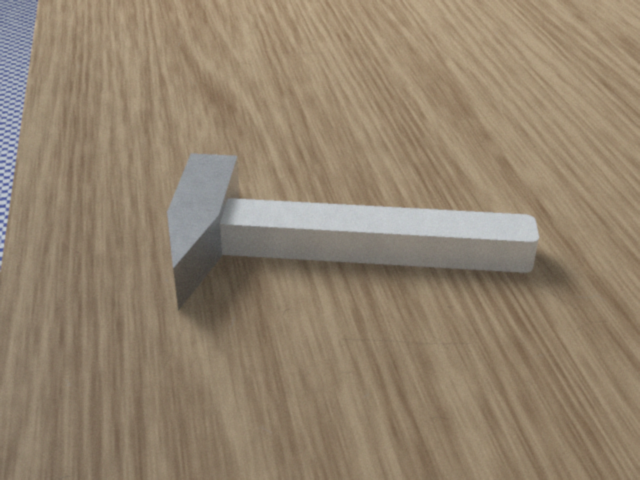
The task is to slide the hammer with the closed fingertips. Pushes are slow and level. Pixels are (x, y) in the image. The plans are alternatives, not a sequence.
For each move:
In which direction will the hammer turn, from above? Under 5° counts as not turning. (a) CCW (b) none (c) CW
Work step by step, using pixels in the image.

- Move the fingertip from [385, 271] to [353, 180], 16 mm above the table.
Center of mass: [217, 217]
Looking along the push, its line passes 86 mm right of the center of mass.
Pushing on the right turns it counterclockwise.
Answer: a

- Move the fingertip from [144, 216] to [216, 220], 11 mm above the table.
Center of mass: [217, 217]
Looking along the push, its line passes 1 mm left of the center of mass.
That leaves almost no lever to turn it.
Answer: b

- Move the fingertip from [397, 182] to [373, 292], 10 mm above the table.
Center of mass: [217, 217]
Looking along the push, its line passes 99 mm left of the center of mass.
Pushing on the left turns it clockwise.
Answer: c

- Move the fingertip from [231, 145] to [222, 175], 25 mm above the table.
Center of mass: [217, 217]
Looking along the push, its line passes 2 mm right of the center of mass.
That leaves almost no lever to turn it.
Answer: b

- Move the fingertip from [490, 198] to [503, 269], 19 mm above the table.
Center of mass: [217, 217]
Looking along the push, its line passes 161 mm left of the center of mass.
Pushing on the left turns it clockwise.
Answer: c

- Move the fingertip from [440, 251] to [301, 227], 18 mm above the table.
Center of mass: [217, 217]
The line of the push goes through the center of mass.
The fingertip meets that side 79° from head-on, so it slides along it, and the force ends up right of the center of mass.
That turns it counterclockwise.
Answer: a

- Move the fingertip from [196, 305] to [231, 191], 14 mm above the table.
Center of mass: [217, 217]
Looking along the push, its line passes 3 mm right of the center of mass.
The fingertip meets that side 74° from head-on, so it slides along it, and the force ends up right of the center of mass.
That turns it counterclockwise.
Answer: a

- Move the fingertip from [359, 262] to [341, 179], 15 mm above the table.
Center of mass: [217, 217]
Looking along the push, its line passes 77 mm right of the center of mass.
Pushing on the right turns it counterclockwise.
Answer: a
